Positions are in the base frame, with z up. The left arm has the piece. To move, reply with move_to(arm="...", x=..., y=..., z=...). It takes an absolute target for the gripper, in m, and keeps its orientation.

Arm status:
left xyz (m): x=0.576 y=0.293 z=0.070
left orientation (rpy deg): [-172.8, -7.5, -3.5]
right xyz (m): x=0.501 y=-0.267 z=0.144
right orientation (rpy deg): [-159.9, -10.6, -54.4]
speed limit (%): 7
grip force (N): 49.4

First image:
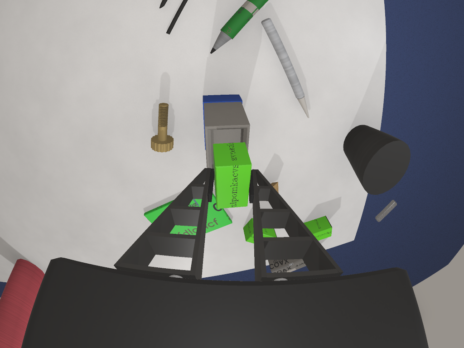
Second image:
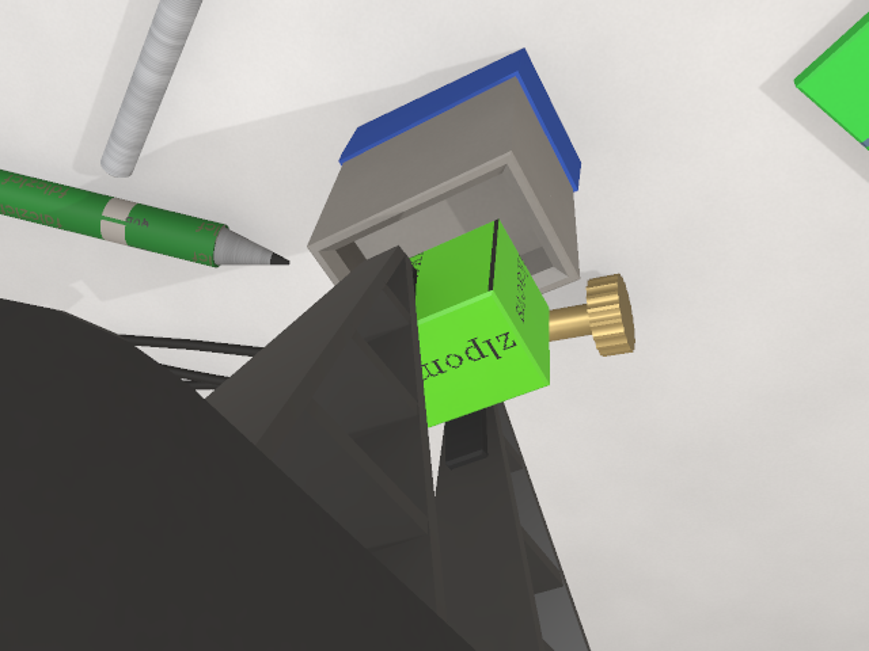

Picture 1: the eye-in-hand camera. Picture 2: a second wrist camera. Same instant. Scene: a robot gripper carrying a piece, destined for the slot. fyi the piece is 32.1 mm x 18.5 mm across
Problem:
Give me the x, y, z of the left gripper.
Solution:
x=0.576 y=0.293 z=0.070
